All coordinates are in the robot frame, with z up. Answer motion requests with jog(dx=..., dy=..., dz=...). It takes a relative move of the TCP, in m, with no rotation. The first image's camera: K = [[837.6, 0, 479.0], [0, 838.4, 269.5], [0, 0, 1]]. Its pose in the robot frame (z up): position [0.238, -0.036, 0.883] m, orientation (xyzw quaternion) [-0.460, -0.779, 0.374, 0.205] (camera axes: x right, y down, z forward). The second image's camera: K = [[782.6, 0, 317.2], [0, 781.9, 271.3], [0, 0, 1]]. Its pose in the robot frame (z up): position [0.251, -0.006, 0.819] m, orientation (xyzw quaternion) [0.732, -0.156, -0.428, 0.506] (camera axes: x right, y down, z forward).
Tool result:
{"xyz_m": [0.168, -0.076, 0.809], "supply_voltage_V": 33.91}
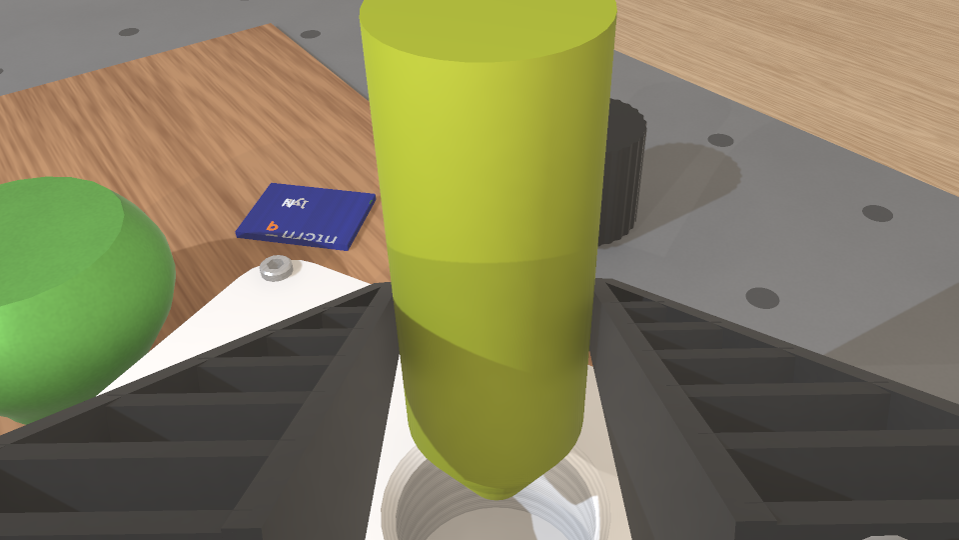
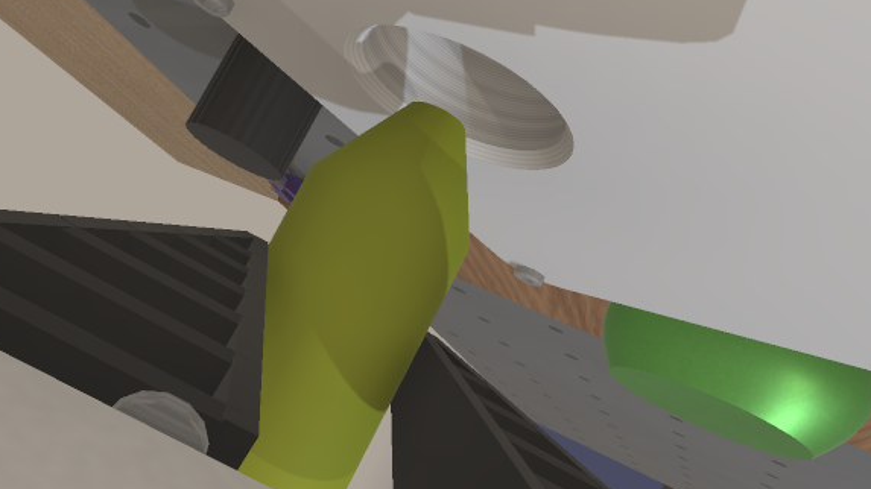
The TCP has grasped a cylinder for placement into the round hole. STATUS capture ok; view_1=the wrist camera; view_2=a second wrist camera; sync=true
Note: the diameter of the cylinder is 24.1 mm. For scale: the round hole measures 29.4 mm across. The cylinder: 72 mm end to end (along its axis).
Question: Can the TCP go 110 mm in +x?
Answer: jog(dx=0.110, dy=0.000, dz=0.000)
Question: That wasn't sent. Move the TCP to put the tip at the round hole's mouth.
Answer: jog(dx=0.004, dy=0.002, dz=-0.001)
